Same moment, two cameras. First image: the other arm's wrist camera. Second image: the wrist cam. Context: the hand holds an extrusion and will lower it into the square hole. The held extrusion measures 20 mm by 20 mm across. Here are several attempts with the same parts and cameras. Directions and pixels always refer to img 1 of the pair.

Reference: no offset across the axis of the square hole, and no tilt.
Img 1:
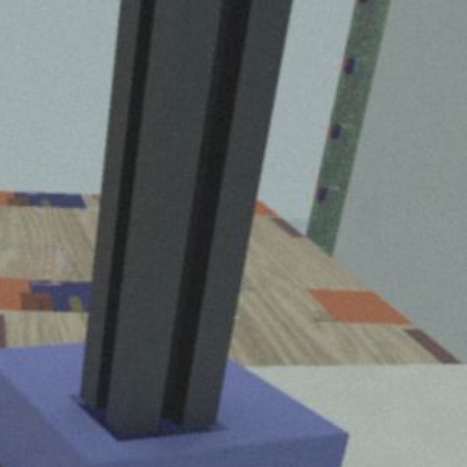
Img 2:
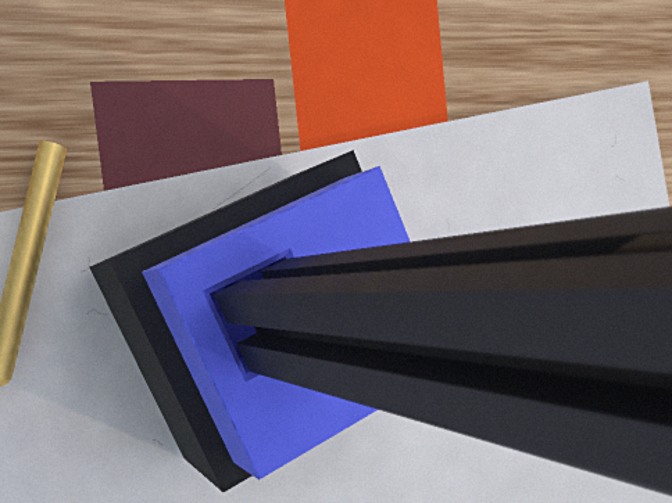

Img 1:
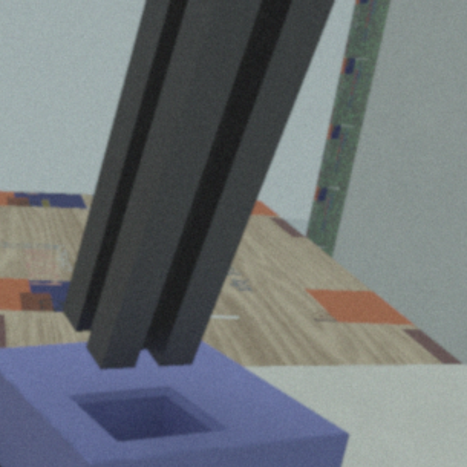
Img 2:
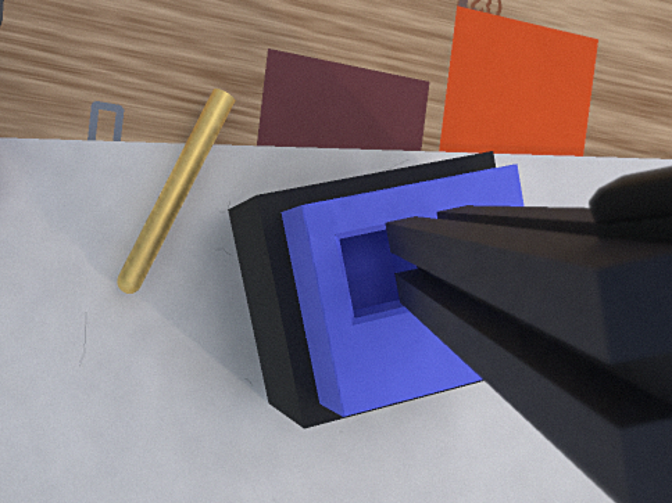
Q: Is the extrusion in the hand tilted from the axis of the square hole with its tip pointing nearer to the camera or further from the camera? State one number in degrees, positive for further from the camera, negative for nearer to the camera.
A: 12.4

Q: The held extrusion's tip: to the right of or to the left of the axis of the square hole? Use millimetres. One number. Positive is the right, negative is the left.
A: -5.7

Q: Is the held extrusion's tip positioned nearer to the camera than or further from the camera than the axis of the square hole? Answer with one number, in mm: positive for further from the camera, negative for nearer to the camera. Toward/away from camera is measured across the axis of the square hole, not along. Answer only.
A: 5.4

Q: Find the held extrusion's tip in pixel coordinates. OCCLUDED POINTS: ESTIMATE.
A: (126, 337)

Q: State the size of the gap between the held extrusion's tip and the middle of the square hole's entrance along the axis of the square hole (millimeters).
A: 13.0 mm

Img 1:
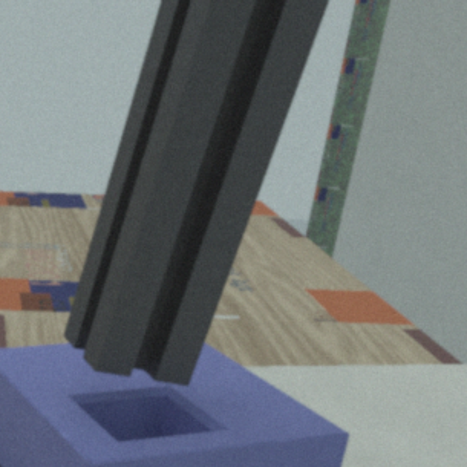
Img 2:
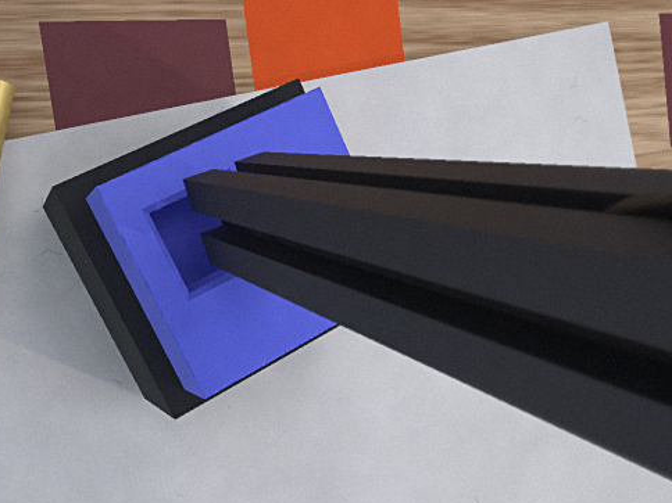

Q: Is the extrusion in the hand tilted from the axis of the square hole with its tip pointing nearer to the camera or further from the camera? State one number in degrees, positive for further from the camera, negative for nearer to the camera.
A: -4.1

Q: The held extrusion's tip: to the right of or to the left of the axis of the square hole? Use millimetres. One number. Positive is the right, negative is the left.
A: -5.5

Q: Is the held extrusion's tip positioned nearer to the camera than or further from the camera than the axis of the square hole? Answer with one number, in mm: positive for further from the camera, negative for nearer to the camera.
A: 3.8

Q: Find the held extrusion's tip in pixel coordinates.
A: (124, 360)

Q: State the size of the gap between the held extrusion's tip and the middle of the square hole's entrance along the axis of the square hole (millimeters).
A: 8.9 mm

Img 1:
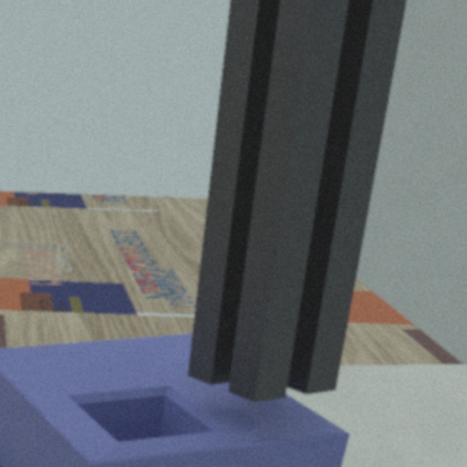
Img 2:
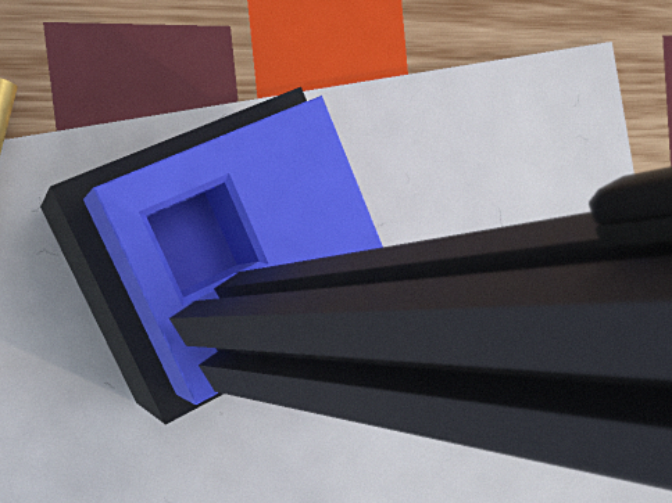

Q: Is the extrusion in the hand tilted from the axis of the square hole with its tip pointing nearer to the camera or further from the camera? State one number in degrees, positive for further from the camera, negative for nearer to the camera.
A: -4.9

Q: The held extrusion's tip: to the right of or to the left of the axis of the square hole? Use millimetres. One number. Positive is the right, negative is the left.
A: 20.9

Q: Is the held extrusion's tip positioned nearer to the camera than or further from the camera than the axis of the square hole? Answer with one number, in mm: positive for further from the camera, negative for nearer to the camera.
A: 6.3

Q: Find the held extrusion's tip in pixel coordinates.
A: (259, 382)

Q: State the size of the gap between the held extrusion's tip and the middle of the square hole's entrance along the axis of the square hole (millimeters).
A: 6.7 mm
